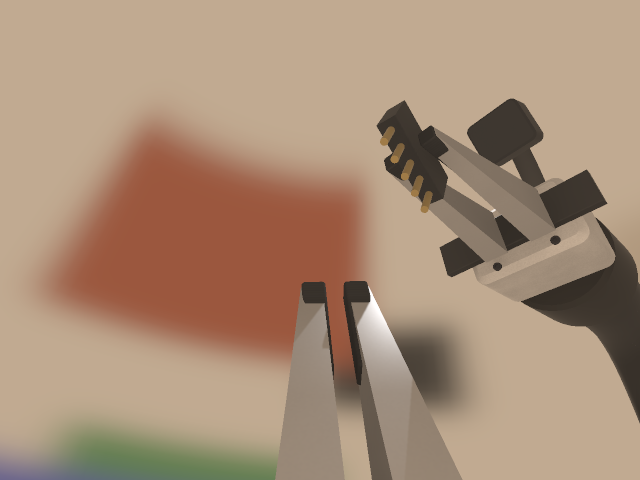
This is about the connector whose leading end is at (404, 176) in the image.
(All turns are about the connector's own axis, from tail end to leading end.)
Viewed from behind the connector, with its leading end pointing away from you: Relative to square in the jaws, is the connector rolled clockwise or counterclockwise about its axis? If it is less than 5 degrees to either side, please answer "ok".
Counterclockwise

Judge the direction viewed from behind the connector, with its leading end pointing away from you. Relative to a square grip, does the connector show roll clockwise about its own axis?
No

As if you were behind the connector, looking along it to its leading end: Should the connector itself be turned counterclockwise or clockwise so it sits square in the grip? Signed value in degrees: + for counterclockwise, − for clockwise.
-8

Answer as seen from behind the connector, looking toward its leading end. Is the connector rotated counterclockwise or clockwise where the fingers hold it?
Counterclockwise
